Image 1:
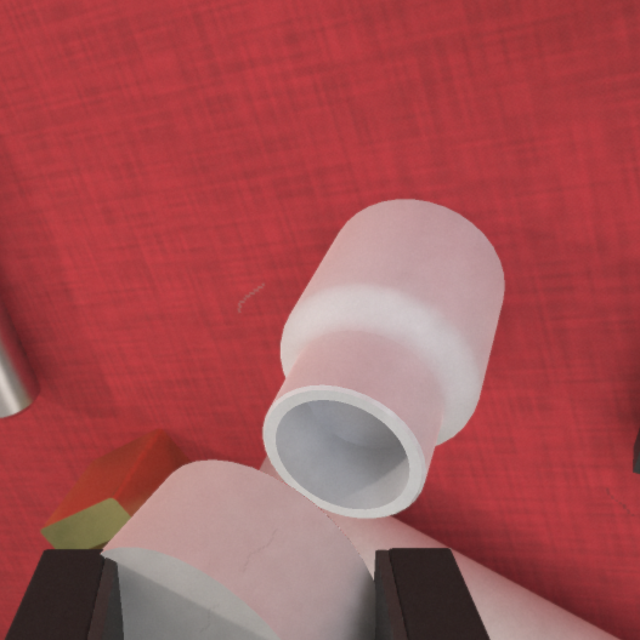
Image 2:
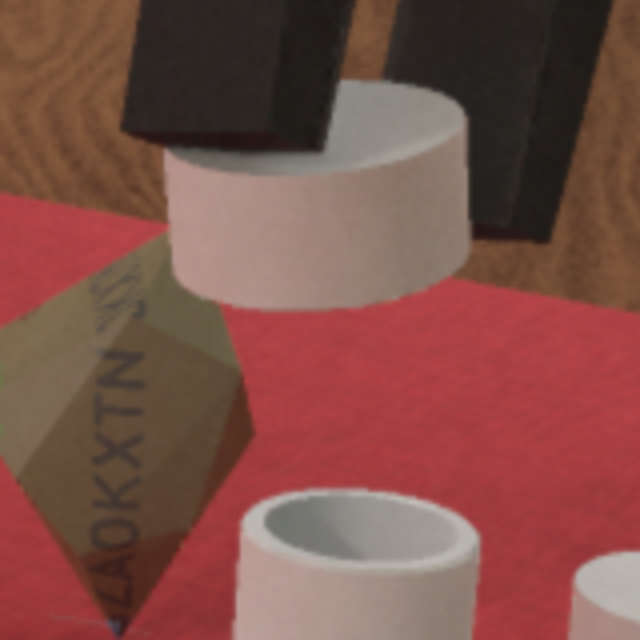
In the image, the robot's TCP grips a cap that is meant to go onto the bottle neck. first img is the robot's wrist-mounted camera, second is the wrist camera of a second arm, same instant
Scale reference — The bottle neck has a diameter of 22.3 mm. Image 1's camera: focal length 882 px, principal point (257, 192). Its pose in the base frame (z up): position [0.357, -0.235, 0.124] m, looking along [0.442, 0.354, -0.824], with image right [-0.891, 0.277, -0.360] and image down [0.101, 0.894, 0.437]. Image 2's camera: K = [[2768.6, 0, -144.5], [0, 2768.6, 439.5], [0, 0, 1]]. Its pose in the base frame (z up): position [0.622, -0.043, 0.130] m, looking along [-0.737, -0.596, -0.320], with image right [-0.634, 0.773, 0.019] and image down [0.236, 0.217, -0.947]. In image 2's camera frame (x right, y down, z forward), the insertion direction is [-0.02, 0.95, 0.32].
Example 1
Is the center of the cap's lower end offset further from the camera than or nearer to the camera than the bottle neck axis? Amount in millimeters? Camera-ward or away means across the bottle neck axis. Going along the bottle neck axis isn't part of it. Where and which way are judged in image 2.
3.8 mm further

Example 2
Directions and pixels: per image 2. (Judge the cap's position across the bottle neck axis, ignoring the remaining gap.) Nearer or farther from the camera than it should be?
farther

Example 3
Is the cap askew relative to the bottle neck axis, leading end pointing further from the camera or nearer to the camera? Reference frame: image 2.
Further

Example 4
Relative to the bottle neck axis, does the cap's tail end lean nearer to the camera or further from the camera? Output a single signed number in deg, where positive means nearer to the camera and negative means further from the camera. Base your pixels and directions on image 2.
+6

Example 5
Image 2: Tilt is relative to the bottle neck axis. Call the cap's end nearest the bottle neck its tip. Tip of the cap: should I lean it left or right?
Left.
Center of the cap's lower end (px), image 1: (264, 566)
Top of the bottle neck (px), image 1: (340, 456)
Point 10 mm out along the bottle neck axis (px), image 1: (317, 512)
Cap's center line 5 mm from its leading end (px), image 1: (239, 601)
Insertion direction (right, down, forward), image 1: [0.36, -0.44, 0.82]
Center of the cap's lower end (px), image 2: (320, 258)
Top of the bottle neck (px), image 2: (360, 527)
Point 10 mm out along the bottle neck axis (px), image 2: (369, 426)
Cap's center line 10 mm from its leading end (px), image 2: (313, 156)
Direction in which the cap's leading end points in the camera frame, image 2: [0.12, 0.91, 0.40]
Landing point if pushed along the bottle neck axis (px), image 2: (301, 509)
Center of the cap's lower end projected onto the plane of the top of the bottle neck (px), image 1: (332, 414)

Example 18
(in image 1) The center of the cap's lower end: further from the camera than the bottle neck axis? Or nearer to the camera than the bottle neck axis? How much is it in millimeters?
6.1 mm nearer

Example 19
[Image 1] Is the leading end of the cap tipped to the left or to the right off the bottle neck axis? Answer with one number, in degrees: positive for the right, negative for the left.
+9
